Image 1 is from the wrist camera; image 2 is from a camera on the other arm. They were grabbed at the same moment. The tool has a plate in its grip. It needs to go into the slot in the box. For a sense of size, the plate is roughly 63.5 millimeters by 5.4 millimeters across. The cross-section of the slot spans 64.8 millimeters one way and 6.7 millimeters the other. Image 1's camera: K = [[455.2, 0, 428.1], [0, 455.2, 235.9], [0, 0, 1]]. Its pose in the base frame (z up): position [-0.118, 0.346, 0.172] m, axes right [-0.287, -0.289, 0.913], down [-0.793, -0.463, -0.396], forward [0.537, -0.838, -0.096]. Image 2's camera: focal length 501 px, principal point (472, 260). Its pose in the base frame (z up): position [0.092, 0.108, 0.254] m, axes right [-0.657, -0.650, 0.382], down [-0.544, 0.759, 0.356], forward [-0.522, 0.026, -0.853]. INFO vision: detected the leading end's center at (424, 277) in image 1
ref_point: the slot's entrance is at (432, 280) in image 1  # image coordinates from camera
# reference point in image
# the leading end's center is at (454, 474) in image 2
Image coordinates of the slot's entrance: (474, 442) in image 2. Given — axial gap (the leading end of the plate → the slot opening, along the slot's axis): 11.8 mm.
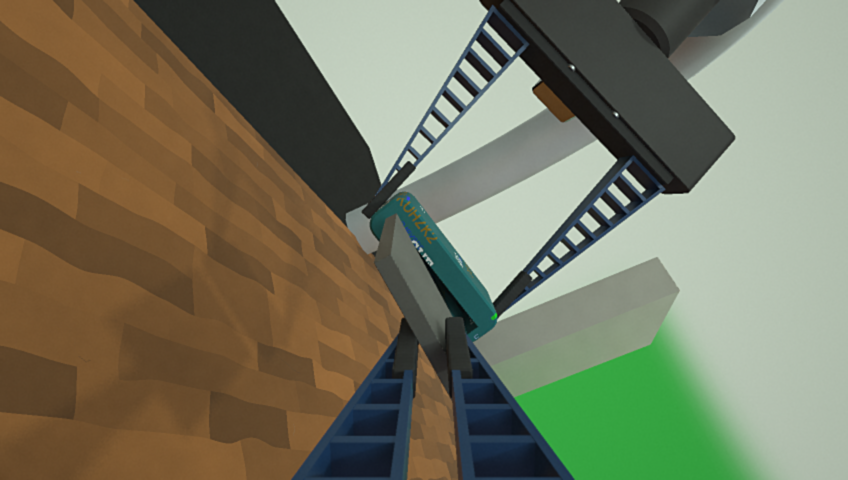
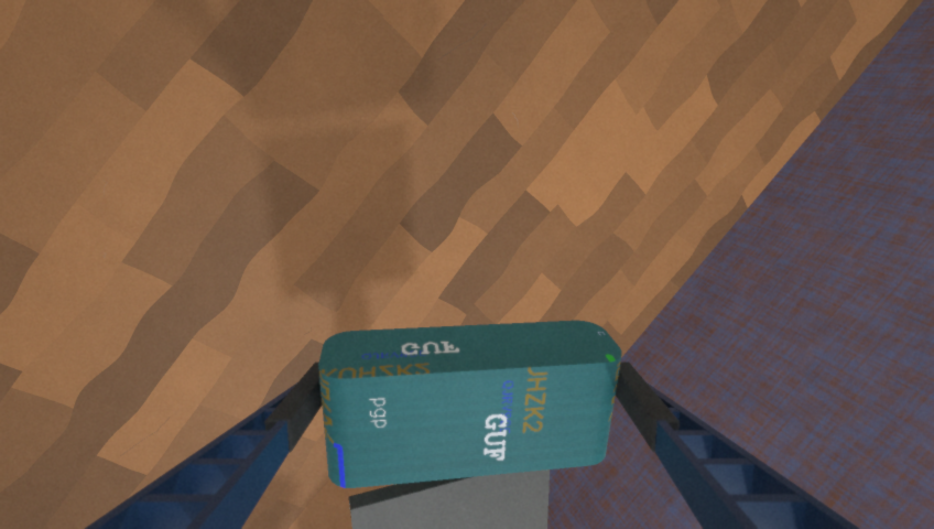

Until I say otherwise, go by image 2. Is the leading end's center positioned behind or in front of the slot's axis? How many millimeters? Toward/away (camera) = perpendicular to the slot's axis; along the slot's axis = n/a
in front, 1.2 mm

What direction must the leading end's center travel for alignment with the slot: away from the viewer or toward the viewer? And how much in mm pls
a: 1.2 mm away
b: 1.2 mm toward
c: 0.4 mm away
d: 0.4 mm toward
a

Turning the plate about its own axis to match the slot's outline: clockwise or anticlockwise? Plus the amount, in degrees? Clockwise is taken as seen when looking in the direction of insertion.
anticlockwise, 10°

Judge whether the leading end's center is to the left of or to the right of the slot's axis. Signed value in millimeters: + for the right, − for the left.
-5.9

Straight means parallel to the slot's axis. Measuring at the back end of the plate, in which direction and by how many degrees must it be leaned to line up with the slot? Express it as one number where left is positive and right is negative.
+3°

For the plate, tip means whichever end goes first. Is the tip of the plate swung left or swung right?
It's swung left.

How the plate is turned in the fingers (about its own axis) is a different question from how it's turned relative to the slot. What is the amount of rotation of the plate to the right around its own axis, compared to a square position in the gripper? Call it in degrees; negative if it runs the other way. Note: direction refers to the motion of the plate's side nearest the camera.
-27

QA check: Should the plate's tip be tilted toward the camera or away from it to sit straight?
The tip should be tilted 2° toward the camera.

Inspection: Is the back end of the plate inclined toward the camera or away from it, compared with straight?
The back end is inclined 2° toward the camera.
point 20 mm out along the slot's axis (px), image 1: (432, 293)
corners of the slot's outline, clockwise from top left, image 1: (384, 231), (395, 223), (478, 327), (467, 334)
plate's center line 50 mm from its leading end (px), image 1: (430, 318)
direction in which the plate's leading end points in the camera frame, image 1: [-0.05, -0.20, 0.98]
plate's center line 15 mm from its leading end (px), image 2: (455, 512)
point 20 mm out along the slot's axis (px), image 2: (472, 492)
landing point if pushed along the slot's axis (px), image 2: (454, 444)
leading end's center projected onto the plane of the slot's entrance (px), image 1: (424, 270)
